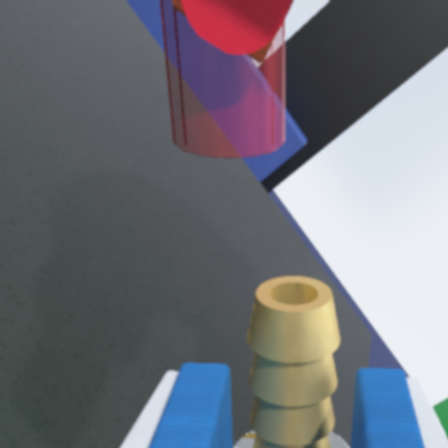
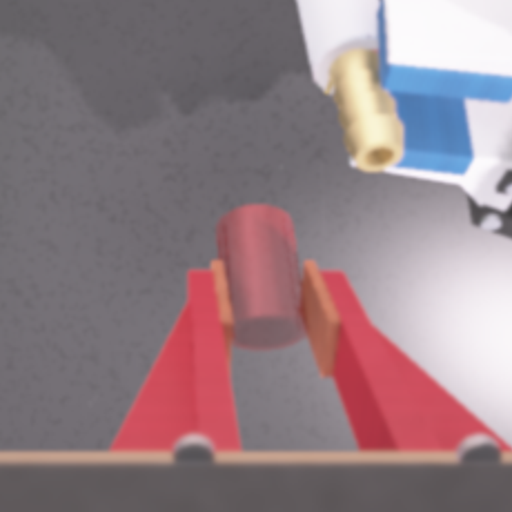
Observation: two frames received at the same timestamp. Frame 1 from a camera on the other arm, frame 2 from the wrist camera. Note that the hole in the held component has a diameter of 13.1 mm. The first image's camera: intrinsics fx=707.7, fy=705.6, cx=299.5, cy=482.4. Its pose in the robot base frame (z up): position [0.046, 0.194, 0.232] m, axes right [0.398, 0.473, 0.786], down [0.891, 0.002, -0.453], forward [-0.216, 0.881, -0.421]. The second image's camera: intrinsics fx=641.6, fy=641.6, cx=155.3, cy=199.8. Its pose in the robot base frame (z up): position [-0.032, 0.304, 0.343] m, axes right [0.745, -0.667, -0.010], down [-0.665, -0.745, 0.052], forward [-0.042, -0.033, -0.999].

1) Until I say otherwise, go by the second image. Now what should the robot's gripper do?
Shift the held component 2.86 cm right and 0.22 cm towards the camera. Then slide it straight on.

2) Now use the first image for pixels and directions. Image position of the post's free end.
[294, 293]

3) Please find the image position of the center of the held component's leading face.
[229, 141]

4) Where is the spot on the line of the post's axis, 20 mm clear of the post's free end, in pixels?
[296, 128]

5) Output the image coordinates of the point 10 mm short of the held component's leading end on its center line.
[225, 64]

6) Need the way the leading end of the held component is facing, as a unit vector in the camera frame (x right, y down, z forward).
[-0.02, 0.74, 0.67]

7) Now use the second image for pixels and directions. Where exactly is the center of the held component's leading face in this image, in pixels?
[253, 225]

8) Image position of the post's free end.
[378, 157]

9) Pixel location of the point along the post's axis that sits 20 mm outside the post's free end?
[399, 234]

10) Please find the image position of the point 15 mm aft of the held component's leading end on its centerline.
[260, 286]

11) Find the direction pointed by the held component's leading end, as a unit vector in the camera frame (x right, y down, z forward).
[0.00, -0.81, 0.59]

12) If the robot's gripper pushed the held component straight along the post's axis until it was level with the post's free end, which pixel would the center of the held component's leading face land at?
[249, 187]

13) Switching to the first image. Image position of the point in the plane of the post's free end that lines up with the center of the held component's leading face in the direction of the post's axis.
[232, 212]

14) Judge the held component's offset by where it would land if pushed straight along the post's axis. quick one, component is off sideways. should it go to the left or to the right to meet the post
to the right
